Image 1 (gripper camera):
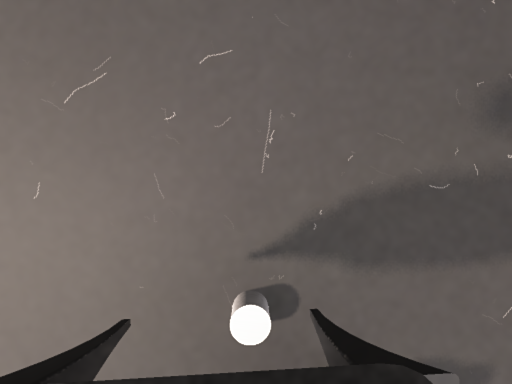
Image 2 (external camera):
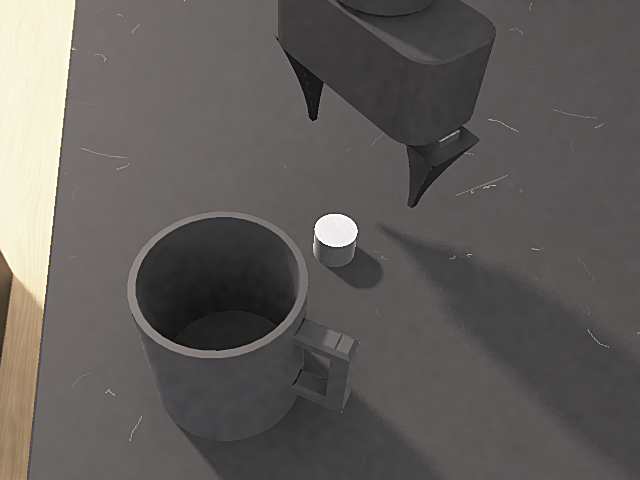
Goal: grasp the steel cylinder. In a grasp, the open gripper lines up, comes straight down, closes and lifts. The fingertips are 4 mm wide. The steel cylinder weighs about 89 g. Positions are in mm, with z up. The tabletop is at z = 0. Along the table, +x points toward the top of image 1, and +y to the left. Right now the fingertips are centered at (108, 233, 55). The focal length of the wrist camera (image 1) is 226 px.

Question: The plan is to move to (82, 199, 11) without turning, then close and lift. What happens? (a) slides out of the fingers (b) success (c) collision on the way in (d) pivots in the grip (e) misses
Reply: b

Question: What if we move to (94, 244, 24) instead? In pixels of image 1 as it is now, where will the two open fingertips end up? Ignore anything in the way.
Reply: (140, 313) and (279, 306)

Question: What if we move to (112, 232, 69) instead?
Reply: (117, 332) and (320, 320)

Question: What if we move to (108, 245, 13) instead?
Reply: (145, 284) and (275, 277)

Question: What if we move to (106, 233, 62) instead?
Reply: (123, 334) and (313, 324)
